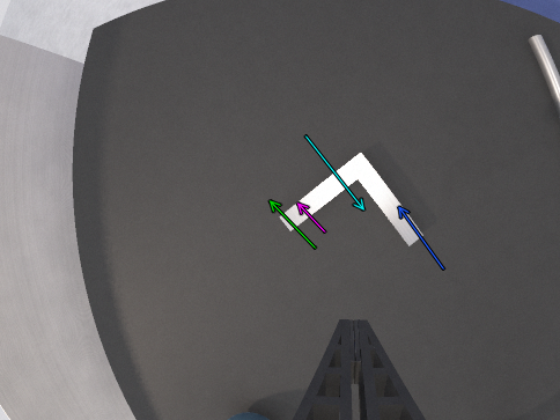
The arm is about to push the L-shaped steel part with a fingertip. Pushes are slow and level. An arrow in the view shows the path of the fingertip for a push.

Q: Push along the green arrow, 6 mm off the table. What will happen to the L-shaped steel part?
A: It slides, and turns clockwise by about 25° (seen from above).
